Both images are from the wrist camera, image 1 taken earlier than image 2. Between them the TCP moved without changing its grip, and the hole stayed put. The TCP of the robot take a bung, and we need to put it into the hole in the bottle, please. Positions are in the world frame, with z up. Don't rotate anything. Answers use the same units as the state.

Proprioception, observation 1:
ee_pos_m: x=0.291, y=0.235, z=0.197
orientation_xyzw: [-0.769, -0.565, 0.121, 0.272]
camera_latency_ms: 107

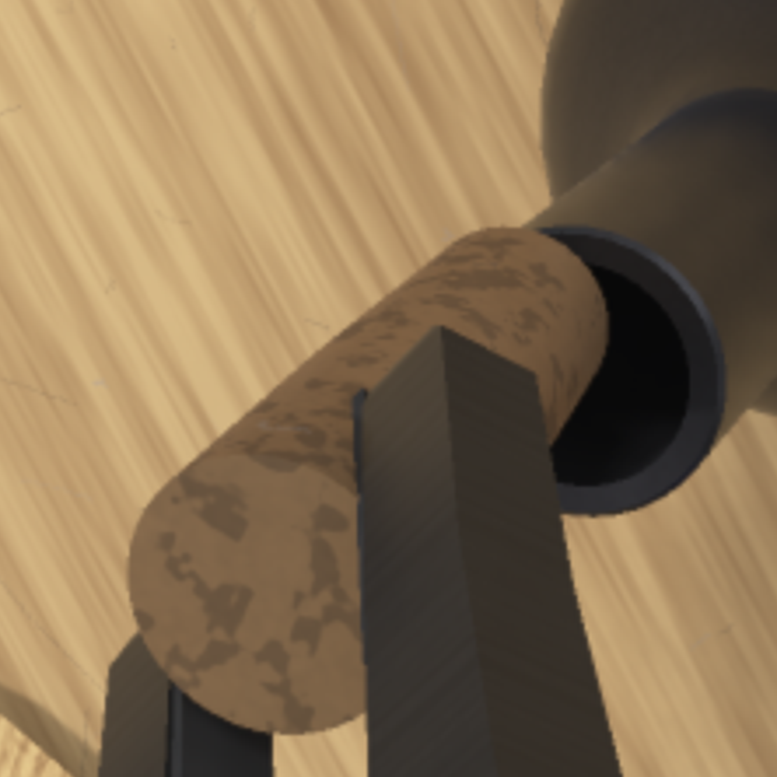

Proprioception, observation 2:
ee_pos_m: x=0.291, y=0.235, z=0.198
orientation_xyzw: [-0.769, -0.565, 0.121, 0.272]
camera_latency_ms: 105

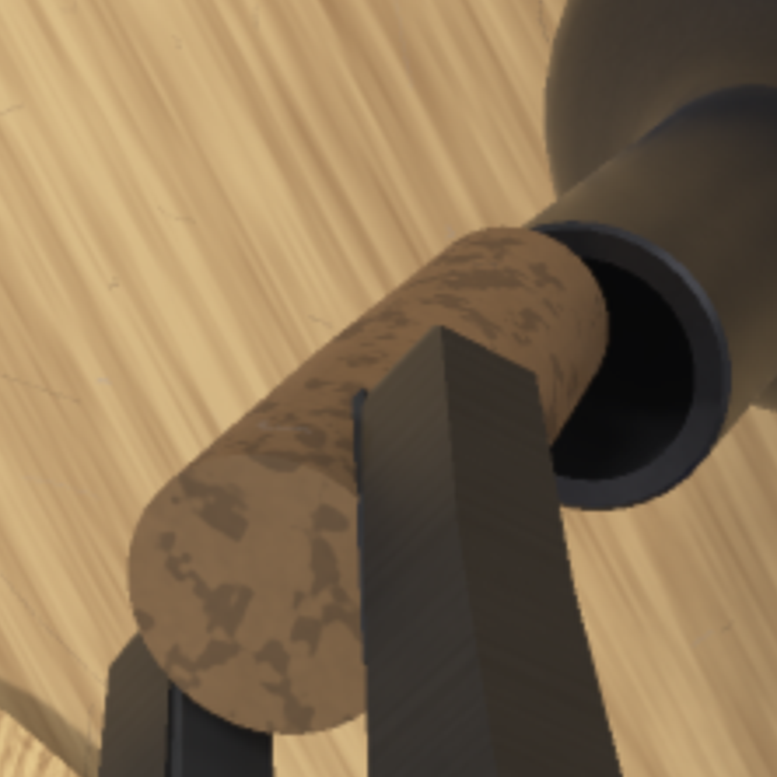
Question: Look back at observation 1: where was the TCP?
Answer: x=0.291, y=0.235, z=0.197
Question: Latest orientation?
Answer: [-0.769, -0.565, 0.121, 0.272]
